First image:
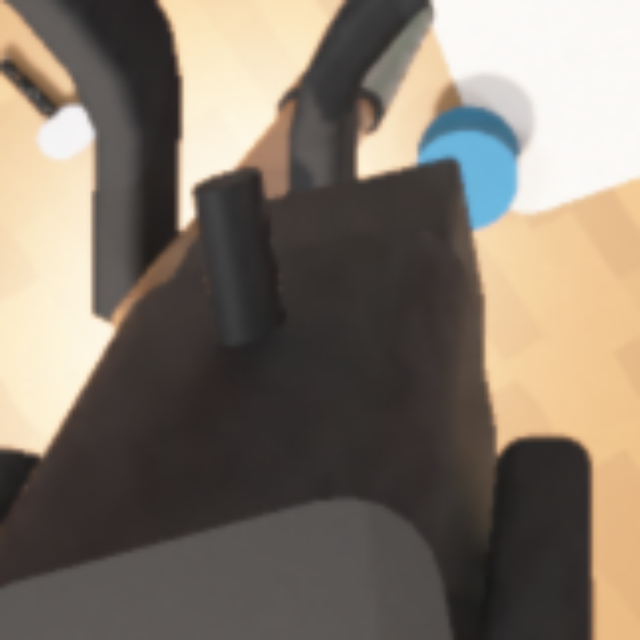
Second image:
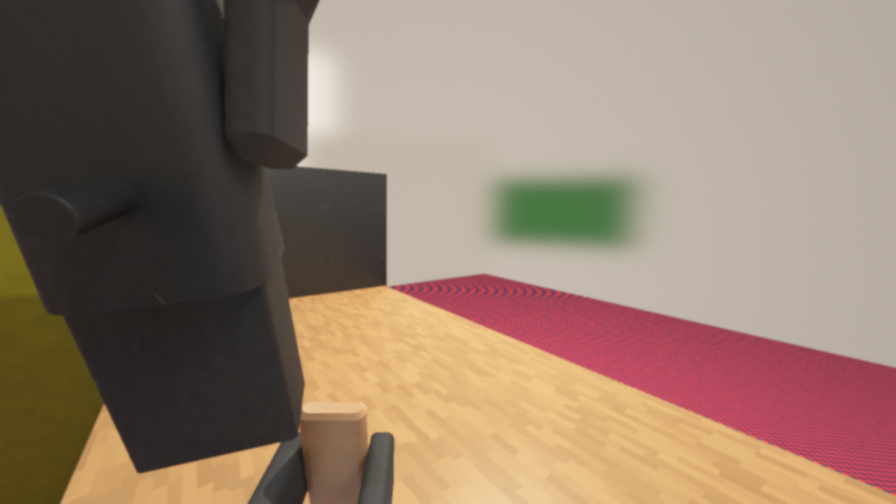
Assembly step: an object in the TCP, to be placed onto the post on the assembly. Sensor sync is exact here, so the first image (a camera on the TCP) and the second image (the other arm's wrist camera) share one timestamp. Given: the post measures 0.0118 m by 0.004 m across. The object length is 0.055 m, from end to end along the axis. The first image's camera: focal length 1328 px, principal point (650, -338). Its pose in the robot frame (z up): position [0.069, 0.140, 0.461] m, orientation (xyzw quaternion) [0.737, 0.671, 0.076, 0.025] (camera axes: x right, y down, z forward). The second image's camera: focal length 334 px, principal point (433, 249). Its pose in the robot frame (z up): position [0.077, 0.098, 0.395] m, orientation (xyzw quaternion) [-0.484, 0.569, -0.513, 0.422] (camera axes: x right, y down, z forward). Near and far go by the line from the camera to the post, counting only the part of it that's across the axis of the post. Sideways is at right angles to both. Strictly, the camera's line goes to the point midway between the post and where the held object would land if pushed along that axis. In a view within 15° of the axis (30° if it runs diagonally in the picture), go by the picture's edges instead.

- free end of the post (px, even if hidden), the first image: (185, 326)
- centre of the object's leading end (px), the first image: (347, 259)
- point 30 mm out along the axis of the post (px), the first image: (42, 538)
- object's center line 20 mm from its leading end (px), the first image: (316, 366)
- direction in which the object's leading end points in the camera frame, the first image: [-0.13, 0.10, 0.99]
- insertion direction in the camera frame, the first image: [-0.07, 0.09, 0.99]
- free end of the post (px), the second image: (332, 407)
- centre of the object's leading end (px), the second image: (233, 421)
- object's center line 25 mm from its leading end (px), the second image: (187, 270)
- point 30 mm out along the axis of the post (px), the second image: (318, 244)
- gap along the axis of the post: 3.7 mm
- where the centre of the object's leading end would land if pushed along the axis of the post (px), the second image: (237, 440)
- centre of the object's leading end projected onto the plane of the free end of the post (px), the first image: (354, 243)
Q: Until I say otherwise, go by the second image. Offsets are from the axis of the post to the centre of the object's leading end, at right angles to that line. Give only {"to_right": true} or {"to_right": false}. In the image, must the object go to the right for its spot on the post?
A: {"to_right": true}
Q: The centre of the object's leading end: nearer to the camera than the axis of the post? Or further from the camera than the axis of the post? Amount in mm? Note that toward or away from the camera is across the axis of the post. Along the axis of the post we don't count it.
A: 0.1 mm nearer
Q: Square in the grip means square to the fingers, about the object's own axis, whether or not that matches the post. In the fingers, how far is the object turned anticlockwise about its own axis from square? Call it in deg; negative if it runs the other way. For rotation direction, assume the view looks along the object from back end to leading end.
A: 11.6
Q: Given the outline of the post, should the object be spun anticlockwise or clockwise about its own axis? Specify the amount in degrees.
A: 12.9° clockwise
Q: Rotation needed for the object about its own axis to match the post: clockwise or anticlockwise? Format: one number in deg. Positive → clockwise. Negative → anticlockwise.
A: 12.9
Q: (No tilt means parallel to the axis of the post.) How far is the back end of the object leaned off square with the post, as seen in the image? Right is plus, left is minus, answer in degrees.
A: -3.1°
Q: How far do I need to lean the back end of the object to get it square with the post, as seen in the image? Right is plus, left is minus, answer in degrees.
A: 3.1°
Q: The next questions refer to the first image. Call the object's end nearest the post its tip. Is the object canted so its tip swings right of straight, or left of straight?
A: Left
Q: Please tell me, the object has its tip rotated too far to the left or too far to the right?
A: Too far to the left.
